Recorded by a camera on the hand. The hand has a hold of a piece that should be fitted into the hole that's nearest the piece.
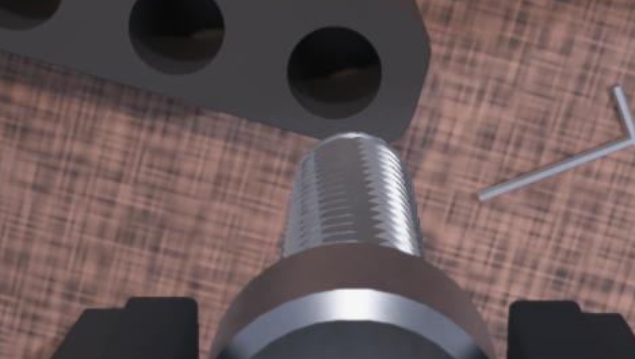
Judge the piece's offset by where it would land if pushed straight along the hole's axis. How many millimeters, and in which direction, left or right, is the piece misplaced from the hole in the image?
4.2 mm, right

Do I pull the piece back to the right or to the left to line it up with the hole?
left

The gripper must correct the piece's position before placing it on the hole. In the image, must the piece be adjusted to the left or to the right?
To the left

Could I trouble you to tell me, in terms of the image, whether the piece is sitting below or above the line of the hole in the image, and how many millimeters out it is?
Below, 4.0 mm
